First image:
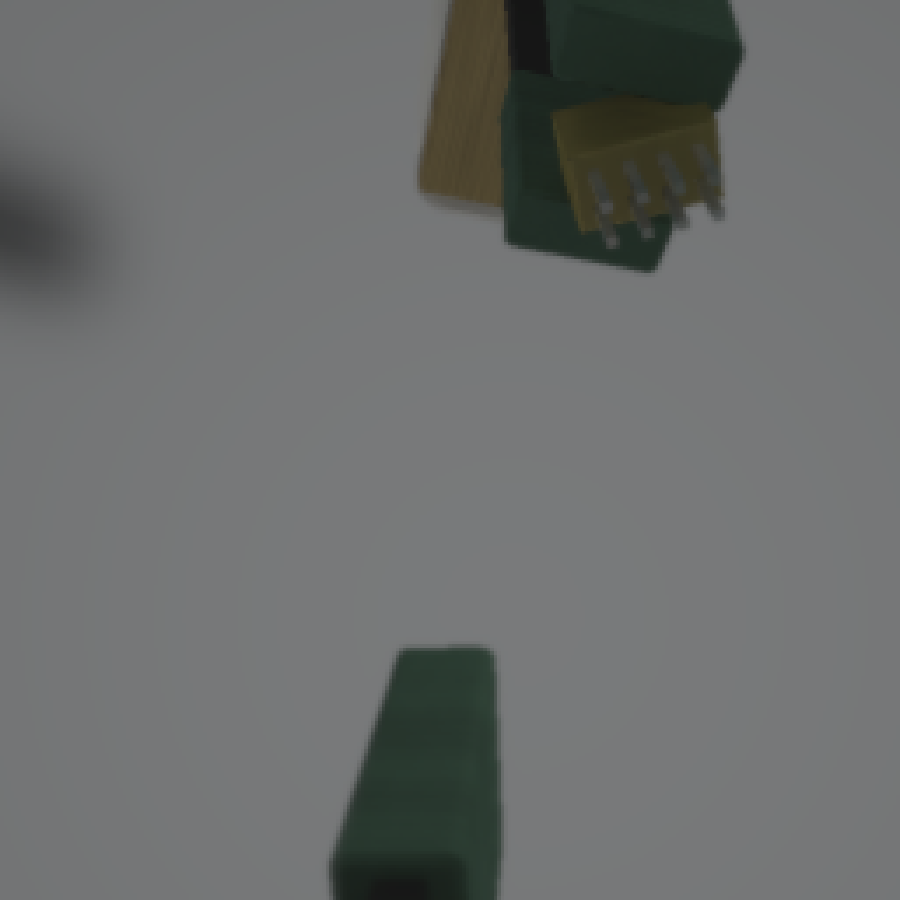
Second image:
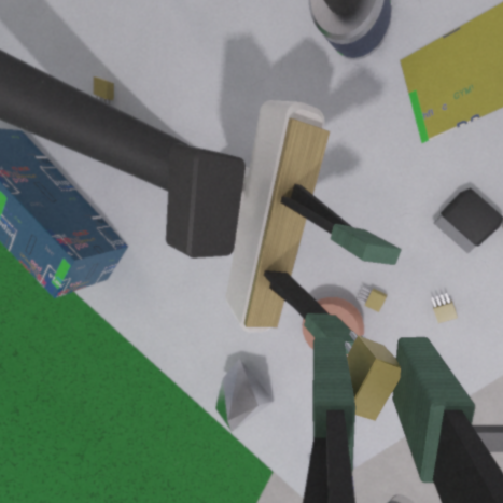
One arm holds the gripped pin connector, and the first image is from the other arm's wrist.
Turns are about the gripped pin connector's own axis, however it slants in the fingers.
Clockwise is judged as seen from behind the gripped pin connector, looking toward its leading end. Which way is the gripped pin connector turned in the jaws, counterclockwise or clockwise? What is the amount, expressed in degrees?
Clockwise, 25 deg
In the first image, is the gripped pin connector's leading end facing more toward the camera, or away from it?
Toward
